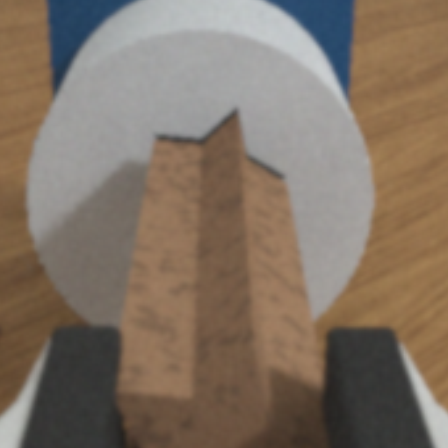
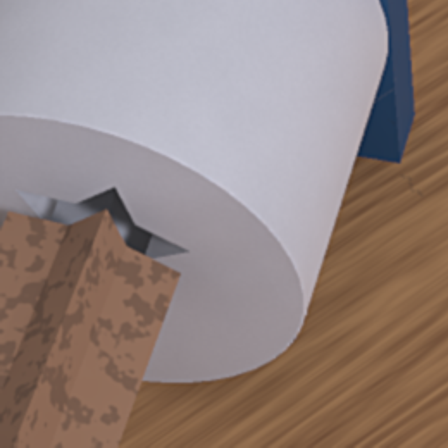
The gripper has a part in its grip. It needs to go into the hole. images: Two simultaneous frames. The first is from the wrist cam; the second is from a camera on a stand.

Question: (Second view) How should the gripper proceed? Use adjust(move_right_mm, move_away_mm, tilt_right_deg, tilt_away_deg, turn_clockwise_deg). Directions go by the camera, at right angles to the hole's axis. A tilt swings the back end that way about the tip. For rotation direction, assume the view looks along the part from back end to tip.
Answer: adjust(0.0, 0.0, 0, 0, 0)
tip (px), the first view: (213, 182)
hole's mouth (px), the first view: (213, 176)
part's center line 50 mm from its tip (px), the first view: (213, 258)
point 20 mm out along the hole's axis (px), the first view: (214, 203)
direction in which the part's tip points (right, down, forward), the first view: [0.01, -0.48, 0.88]
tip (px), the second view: (90, 256)
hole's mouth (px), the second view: (98, 235)
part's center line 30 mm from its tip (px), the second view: (36, 393)
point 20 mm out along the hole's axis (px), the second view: (63, 324)
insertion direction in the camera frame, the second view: [0.20, -0.76, 0.62]
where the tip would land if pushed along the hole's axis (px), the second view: (98, 235)
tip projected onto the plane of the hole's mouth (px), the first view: (213, 176)
